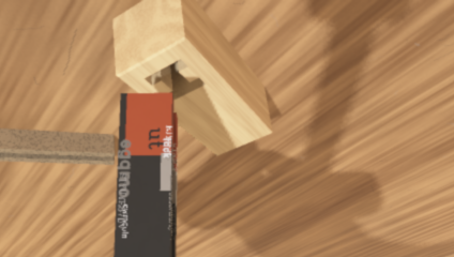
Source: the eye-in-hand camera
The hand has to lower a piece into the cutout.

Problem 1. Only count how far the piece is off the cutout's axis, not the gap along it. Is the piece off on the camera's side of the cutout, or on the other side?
the camera's side

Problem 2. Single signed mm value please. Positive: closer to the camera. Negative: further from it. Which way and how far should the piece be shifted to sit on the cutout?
-11.3

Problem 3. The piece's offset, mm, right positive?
-8.0 mm

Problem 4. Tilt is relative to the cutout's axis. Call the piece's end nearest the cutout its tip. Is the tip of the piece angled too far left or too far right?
Too far right

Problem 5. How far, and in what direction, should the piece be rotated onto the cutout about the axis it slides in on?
29 degrees counterclockwise

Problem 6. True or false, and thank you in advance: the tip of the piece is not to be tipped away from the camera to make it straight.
False

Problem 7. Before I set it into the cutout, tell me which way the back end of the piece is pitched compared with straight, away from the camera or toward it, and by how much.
Away from the camera by 7°
